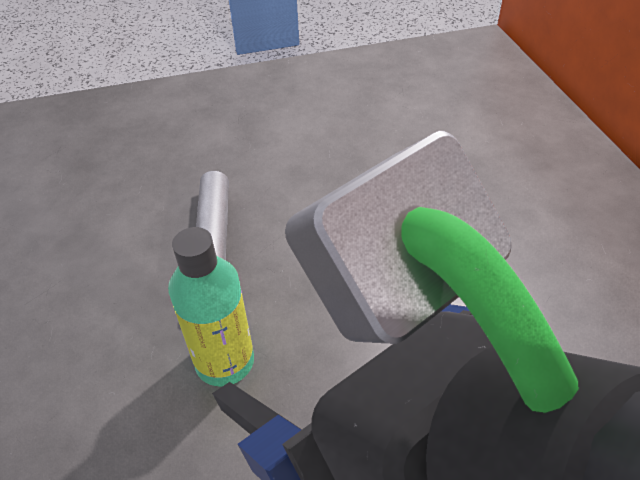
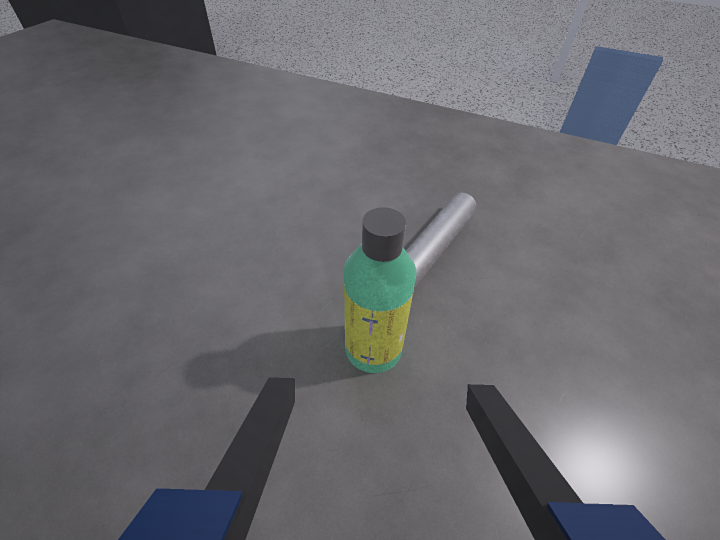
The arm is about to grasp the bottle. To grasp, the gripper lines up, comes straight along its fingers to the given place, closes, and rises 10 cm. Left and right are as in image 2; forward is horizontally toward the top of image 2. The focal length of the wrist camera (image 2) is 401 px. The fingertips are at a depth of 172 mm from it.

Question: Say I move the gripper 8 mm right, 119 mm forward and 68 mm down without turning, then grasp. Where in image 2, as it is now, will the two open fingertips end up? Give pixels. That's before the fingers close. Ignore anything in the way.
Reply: (332, 280) and (429, 283)

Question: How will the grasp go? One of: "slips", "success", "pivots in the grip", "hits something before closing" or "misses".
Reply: success

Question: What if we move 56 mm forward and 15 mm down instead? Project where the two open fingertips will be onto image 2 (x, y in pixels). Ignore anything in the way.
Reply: (309, 305) and (442, 309)

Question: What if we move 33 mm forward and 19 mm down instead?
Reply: (306, 345) and (446, 350)

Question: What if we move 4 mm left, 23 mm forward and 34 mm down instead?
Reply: (298, 376) and (436, 381)

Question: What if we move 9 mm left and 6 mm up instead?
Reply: (271, 382) and (446, 388)

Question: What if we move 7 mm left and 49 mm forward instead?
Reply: (291, 298) and (434, 303)

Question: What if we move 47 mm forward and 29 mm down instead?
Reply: (309, 332) and (439, 337)

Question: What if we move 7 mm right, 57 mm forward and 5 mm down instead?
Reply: (321, 292) and (458, 296)

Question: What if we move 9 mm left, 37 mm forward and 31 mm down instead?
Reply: (291, 351) and (425, 355)
